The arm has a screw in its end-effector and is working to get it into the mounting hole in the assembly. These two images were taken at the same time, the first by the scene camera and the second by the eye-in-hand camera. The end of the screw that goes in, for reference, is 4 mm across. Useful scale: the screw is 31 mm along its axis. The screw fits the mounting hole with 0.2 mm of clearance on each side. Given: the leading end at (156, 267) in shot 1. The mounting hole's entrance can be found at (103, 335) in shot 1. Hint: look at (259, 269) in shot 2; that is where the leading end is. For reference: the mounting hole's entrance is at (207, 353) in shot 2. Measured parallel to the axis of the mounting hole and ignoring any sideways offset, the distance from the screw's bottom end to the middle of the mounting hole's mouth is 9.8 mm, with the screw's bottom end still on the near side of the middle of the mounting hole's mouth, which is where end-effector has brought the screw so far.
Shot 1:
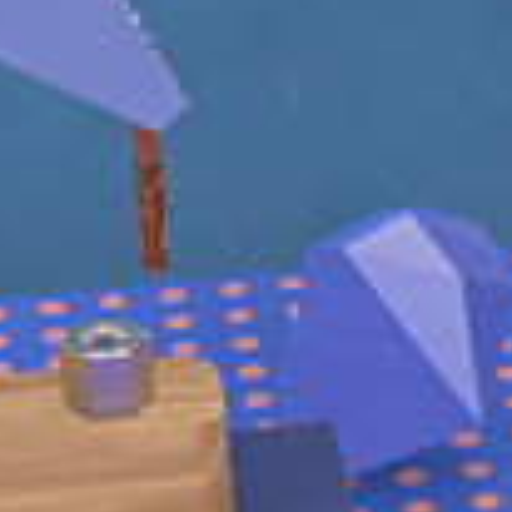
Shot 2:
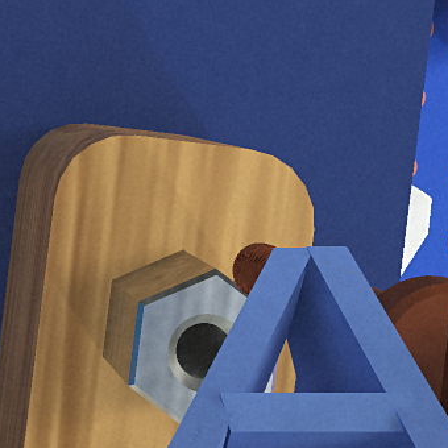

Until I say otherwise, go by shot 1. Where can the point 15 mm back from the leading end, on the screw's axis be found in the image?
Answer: (148, 169)

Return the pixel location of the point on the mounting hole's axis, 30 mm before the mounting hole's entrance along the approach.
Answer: (85, 142)

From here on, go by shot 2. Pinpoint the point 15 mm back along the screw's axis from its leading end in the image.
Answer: (335, 306)

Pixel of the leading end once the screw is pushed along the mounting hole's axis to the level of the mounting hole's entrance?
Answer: (219, 249)

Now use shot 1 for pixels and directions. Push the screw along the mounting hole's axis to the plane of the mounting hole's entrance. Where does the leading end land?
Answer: (161, 329)

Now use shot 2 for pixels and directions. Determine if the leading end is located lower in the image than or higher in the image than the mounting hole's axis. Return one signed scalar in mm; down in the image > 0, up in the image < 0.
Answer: -8.2

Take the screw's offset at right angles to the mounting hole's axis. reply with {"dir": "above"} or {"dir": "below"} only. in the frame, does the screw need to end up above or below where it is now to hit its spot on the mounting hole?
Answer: {"dir": "below"}

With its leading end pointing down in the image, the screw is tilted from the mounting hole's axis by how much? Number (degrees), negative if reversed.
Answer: 1

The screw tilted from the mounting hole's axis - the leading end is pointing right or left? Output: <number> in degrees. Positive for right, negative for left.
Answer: 1

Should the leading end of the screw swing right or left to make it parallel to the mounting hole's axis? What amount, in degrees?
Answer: 1° left

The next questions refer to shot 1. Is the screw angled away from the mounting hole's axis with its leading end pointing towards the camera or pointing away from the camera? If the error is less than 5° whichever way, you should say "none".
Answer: none

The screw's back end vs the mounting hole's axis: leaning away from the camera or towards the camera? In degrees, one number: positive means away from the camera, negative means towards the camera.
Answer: 1
